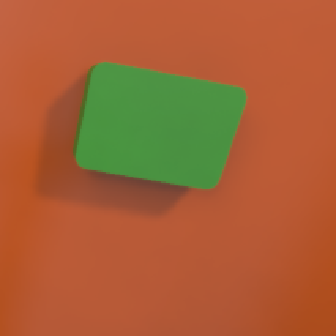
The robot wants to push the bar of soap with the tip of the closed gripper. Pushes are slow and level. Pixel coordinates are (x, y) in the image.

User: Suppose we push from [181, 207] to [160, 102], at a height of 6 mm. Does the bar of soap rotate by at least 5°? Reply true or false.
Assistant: true
